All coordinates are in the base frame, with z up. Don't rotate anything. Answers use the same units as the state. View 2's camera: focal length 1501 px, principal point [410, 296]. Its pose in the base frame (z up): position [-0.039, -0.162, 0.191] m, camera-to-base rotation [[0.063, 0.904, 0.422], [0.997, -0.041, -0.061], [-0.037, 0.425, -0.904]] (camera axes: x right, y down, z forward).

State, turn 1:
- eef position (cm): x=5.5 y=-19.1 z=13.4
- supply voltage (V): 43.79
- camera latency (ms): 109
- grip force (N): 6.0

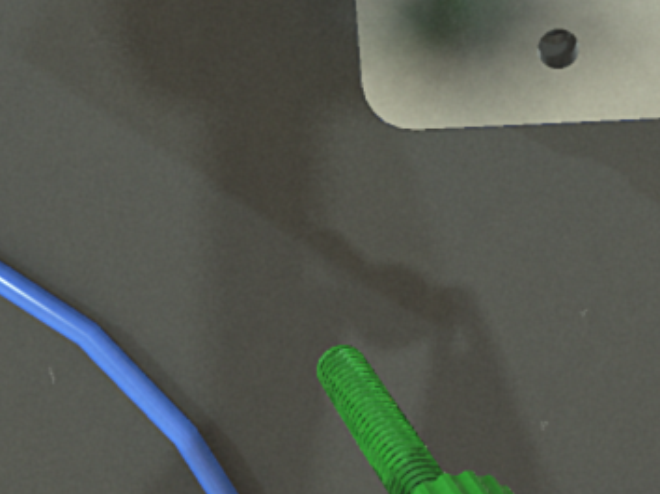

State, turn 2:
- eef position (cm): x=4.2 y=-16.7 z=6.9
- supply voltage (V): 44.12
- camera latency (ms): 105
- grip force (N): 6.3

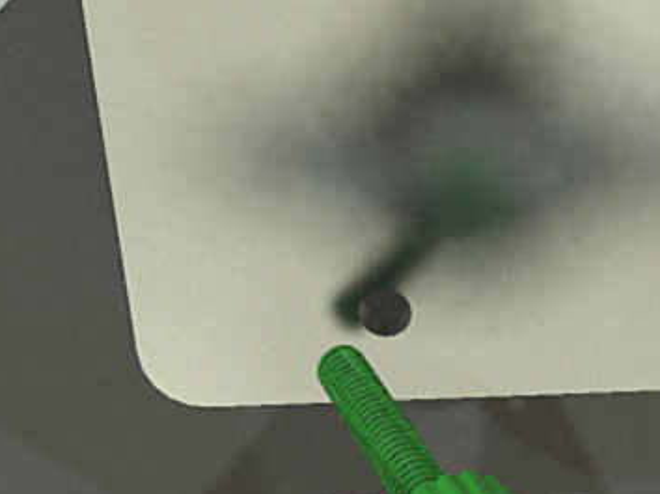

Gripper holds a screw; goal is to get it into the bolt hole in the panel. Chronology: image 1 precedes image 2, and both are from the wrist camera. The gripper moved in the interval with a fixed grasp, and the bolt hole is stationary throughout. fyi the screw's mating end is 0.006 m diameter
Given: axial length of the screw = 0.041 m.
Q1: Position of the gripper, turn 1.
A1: x=5.5 y=-19.1 z=13.4
